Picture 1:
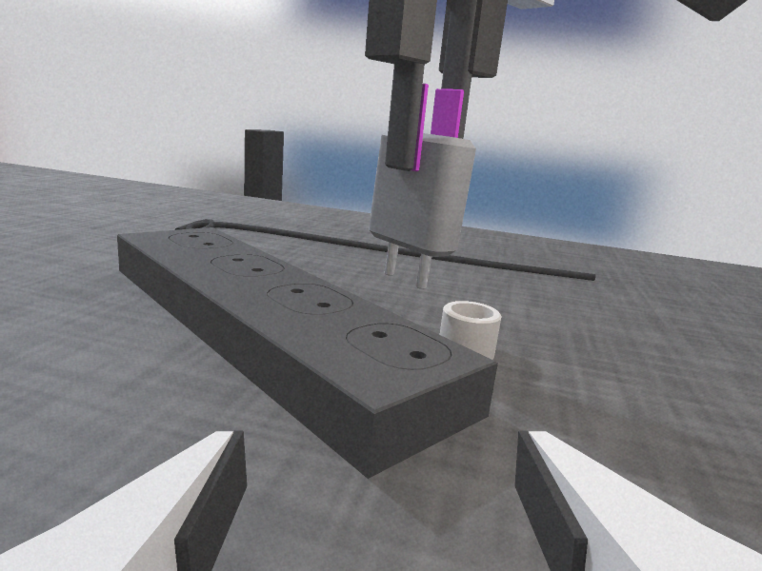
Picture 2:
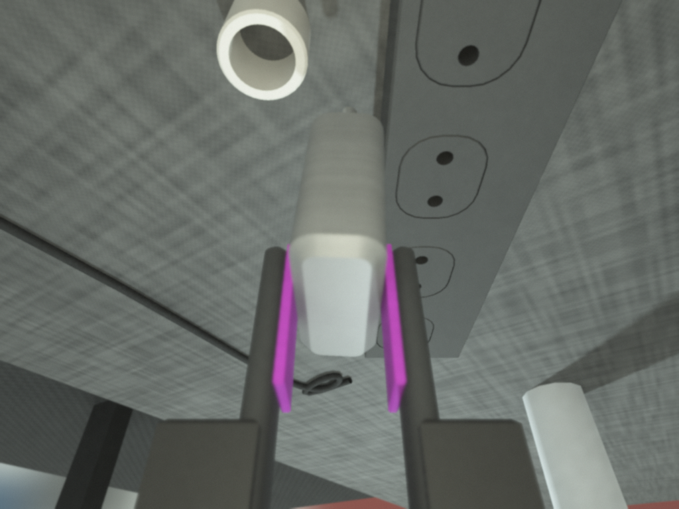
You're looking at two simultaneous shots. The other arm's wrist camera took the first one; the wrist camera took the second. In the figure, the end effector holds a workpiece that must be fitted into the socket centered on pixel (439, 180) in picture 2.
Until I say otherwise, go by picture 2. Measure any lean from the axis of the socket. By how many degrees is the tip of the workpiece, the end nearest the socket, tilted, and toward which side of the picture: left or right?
3° to the right

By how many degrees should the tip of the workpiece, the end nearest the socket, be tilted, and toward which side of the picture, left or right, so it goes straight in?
3° to the left

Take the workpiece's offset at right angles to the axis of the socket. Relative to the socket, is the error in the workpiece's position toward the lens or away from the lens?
Toward the lens

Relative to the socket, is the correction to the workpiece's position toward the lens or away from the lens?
Away from the lens

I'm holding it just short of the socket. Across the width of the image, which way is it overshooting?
To the left.
